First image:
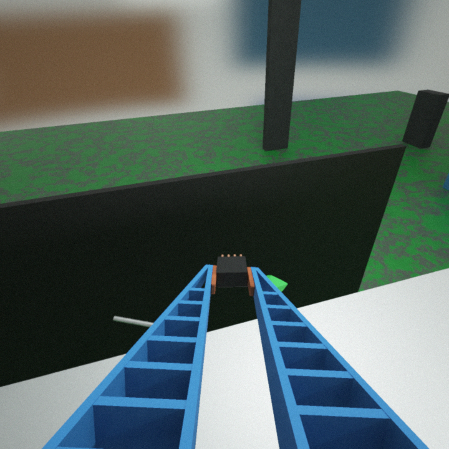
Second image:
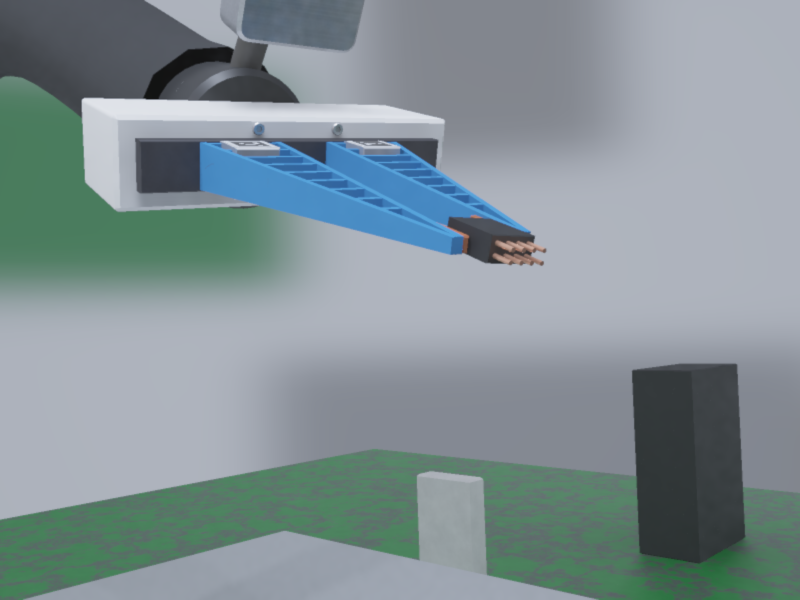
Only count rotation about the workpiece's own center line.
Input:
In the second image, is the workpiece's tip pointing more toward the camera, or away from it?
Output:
toward

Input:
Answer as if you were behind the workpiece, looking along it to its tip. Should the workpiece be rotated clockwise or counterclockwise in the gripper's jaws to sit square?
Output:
clockwise

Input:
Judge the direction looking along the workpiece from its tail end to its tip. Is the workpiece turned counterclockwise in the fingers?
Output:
yes
